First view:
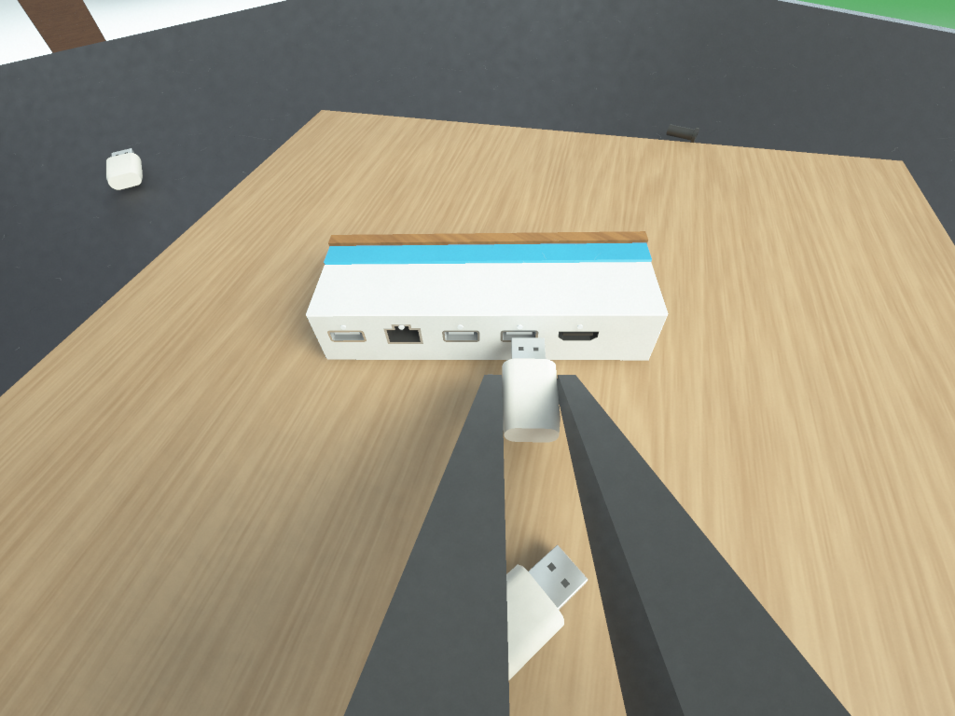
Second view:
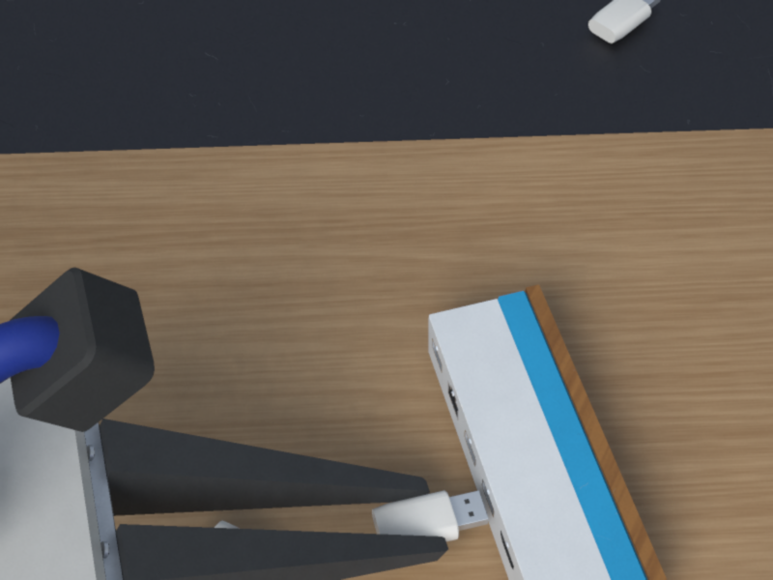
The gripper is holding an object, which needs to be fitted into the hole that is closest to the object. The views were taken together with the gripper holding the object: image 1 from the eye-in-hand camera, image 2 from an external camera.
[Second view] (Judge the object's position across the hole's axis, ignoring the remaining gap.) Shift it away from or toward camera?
Away
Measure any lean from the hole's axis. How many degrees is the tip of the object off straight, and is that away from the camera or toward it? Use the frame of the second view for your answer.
2°, away from the camera
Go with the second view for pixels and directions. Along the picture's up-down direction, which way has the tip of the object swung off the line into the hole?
Downward
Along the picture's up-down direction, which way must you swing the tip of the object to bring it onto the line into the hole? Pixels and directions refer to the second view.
Upward
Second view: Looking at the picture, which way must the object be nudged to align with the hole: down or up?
Up
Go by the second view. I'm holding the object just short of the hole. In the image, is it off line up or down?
down
